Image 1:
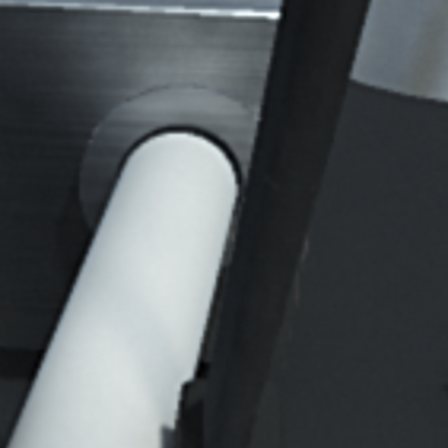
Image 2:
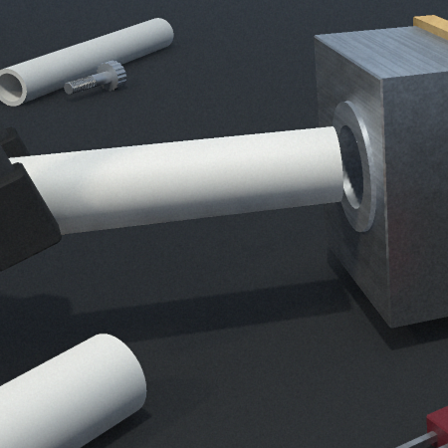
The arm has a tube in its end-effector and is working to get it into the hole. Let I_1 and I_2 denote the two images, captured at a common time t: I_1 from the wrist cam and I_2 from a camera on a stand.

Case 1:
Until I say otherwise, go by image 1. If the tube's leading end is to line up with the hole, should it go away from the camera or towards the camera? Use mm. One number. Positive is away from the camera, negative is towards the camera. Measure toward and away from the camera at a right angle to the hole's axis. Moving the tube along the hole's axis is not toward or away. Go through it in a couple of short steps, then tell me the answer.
Image 1: leading end at [177, 190], hole at [178, 188]
Image 2: leading end at [336, 164], hole at [350, 167]
Let g be the gap along the axis, d the offset away from image 1's camera, and s the offset to the right in image 1
s ≈ -0.1 mm
In image 1 it looks 0.3 mm out along the axis: 0.42 g + 0.91 d = 0.3
In image 2 it looks 3.2 mm out along the axis: 0.96 g + 0.08 d - 0.25 s = 3.2
Solving: g = 3.4 mm, d = -1.2 mm
=> 1.2
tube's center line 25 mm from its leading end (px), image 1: [152, 267]
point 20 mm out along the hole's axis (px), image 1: [174, 248]
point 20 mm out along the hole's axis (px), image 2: [268, 178]
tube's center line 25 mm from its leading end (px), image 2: [229, 175]
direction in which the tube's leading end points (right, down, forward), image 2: [0.96, -0.10, 0.25]
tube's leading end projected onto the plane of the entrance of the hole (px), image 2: [349, 162]
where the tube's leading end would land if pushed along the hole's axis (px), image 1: [178, 180]
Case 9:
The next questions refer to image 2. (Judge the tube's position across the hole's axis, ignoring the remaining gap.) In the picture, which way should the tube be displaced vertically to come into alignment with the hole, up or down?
Down
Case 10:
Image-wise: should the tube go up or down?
Down
